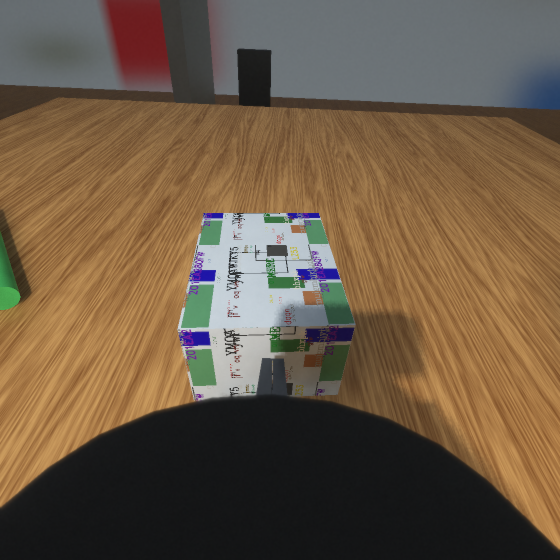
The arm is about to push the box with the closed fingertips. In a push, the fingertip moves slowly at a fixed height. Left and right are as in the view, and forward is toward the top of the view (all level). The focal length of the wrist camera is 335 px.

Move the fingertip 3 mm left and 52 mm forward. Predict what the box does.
It slides along with almost no turn.
